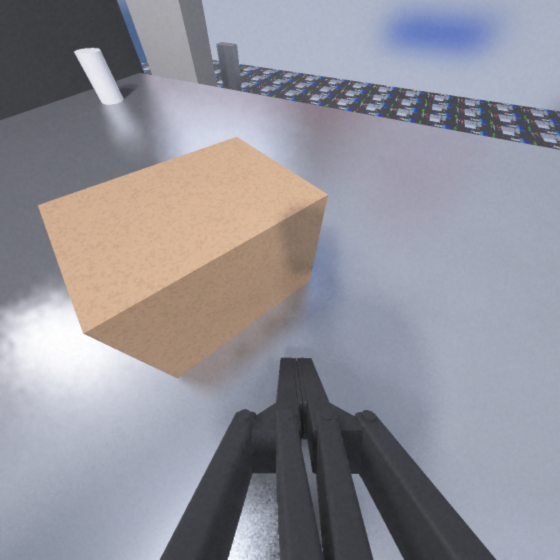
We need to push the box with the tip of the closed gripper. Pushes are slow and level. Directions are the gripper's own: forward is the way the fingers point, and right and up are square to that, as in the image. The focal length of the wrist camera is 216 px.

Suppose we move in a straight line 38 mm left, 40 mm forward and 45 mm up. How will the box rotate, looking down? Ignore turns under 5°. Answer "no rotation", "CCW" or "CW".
CCW

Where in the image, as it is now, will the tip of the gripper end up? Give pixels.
(241, 283)
